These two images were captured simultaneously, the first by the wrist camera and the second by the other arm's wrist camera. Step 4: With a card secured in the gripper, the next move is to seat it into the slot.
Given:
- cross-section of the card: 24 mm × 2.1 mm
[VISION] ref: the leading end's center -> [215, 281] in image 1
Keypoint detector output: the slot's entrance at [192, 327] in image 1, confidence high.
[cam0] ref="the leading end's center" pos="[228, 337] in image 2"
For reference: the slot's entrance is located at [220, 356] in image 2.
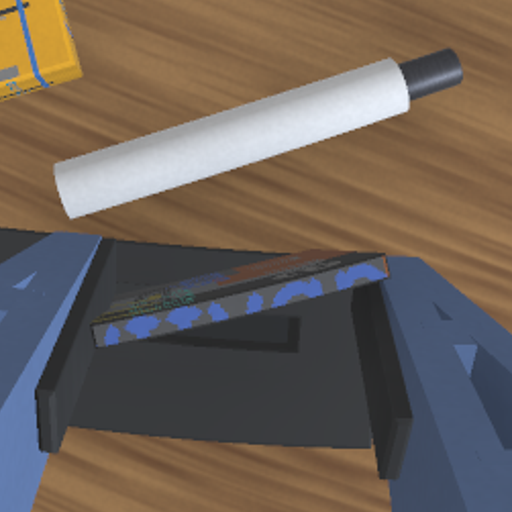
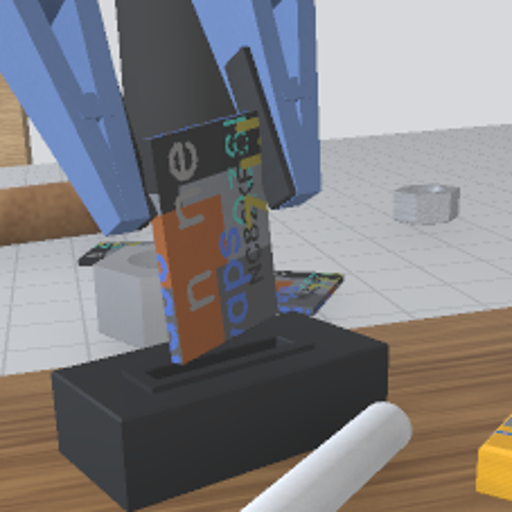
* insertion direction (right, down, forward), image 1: [0.03, 0.26, 0.96]
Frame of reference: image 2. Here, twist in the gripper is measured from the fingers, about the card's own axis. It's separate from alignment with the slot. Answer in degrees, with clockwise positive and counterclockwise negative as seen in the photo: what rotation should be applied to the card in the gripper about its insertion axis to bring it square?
+17.6°
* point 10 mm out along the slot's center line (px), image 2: [218, 297]
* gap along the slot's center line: 0.54 cm
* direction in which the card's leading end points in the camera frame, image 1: [-0.03, 0.21, 0.98]
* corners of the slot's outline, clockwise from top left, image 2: [144, 371], [276, 336], [292, 342], [157, 378]
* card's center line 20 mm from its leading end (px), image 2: [212, 208]
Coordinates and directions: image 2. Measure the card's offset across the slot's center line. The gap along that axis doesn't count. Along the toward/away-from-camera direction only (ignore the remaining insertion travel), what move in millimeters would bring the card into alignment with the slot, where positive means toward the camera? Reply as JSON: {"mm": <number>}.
{"mm": -6.3}
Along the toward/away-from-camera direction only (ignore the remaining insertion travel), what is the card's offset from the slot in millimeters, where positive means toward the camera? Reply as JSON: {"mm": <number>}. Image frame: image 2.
{"mm": 6.3}
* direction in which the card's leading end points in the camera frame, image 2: [0.16, 0.93, 0.34]
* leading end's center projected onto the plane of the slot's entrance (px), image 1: [215, 281]
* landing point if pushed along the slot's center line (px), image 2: [229, 370]
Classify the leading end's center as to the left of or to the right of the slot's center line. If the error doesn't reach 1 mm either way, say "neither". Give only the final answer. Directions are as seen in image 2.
right
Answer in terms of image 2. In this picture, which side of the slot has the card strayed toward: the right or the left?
It has strayed toward the right.
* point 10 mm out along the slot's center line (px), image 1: [189, 332]
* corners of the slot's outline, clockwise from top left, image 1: [90, 300], [298, 317], [296, 351], [87, 333]
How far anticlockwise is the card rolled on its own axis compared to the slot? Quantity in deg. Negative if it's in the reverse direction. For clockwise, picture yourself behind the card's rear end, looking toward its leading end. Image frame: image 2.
17.8
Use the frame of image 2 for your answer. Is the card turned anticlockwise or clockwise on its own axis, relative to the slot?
anticlockwise
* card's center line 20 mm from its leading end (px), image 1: [230, 293]
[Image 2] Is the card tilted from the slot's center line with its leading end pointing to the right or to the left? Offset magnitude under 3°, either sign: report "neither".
right
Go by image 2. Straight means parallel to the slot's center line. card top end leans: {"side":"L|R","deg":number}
{"side":"L","deg":5.0}
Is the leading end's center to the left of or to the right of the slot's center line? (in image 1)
right
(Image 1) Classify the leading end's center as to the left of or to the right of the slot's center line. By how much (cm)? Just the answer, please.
0.29 cm right
